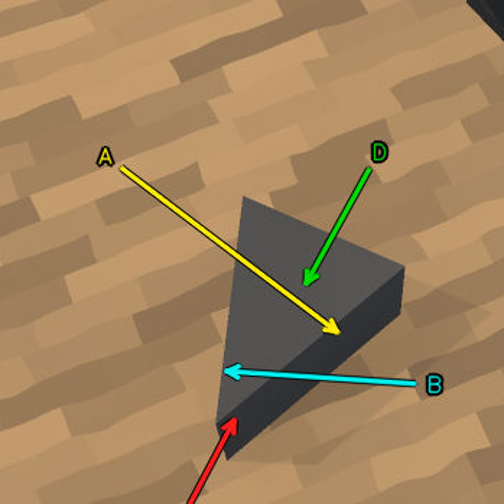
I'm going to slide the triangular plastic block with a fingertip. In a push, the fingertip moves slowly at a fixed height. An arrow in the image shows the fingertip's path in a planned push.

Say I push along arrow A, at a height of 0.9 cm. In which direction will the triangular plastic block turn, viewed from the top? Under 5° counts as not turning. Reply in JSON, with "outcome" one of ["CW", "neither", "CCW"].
{"outcome": "CW"}
